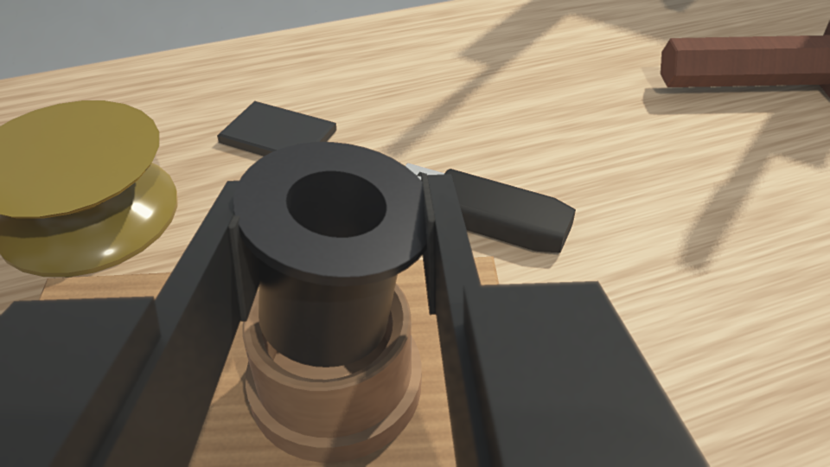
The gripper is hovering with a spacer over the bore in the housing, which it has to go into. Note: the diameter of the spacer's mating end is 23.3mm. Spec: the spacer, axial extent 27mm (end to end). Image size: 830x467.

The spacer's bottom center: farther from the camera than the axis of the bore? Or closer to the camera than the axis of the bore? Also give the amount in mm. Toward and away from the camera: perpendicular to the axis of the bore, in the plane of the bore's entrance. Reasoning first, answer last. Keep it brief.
Bottom at (323, 314), bore at (327, 318)
Gap along the axis ≈ 3.8 mm
Pushed straight in, it lands at (325, 327)
Its miss has a component of 9.0 px closer to the camera
Scale that way ≈ 4.16 px/mm
Offset = 9.0 / 4.16 = 2.2 mm
Answer: Closer, 2.2 mm

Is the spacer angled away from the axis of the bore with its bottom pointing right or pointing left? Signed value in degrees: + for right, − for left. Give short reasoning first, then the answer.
Bottom at (323, 314)
20 mm back along its center line: (333, 235)
If it were straight, that would be at (312, 235)
The difference has a component of 20.1 px right
At about 6.19 px/mm, that's 20.1 / 6.19 = 3.2 mm
Its top leans asin(3.2 / 20) = 9° that way, so its bottom points left
Answer: -9
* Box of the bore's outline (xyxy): [260, 270, 392, 372]
